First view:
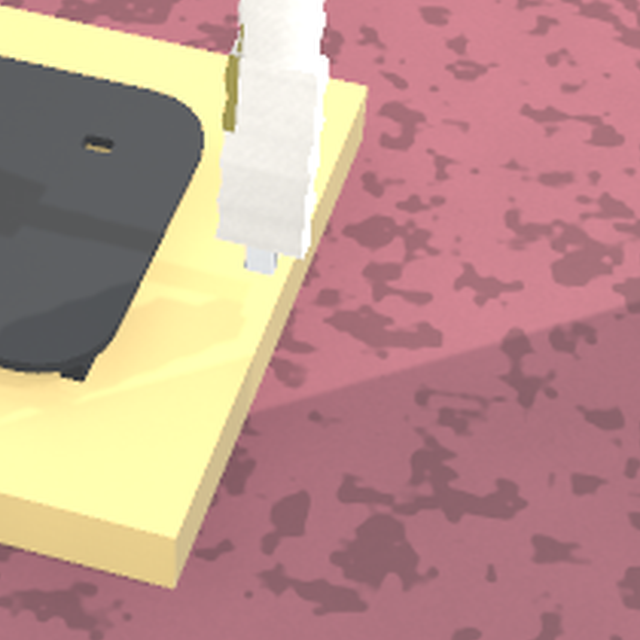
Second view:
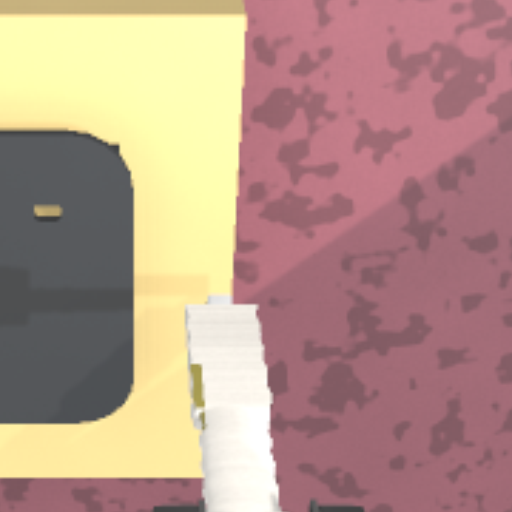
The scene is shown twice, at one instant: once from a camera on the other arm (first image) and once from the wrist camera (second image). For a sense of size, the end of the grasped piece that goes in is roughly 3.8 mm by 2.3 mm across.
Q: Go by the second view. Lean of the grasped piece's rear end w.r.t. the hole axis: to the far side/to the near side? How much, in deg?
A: 0.9 degrees to the near side
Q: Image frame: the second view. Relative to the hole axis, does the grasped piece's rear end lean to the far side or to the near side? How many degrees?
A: 0.9 degrees to the near side
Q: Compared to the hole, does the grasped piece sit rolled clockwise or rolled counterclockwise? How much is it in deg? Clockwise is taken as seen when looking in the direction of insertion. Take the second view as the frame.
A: Hard to tell from this view: somewhere between 11.0 degrees clockwise and 18.0 degrees counterclockwise. I'd look again from closer, or from another side.
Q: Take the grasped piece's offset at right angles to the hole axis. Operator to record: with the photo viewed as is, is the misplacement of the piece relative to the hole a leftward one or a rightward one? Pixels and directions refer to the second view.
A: Rightward
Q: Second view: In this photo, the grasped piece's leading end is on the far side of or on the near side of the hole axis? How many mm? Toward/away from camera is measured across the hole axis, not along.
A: 14.9 mm to the far side
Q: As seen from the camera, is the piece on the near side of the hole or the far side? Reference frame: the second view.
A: far
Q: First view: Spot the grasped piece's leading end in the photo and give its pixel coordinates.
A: [260, 266]
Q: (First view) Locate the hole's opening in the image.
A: [97, 143]
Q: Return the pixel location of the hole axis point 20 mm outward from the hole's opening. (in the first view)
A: [96, 14]
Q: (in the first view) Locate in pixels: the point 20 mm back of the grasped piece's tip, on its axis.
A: [271, 136]
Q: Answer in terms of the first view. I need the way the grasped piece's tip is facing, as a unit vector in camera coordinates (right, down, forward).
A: [-0.04, 0.64, 0.77]
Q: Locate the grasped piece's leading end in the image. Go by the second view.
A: [219, 300]
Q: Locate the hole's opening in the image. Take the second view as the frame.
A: [47, 213]
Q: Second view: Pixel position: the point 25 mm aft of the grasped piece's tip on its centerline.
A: [229, 391]
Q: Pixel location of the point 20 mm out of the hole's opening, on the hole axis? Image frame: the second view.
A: [38, 281]
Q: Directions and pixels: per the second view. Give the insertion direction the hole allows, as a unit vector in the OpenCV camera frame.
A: [0.00, -0.59, 0.80]
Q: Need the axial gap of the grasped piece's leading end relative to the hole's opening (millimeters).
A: 0.2
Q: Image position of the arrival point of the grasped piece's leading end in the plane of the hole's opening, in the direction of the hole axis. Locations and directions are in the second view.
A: [218, 299]
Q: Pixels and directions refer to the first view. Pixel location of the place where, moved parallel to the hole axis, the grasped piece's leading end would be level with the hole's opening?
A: [260, 268]
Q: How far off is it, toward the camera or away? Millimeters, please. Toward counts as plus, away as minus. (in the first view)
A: +22.2 mm
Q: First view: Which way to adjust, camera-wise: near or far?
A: Far.
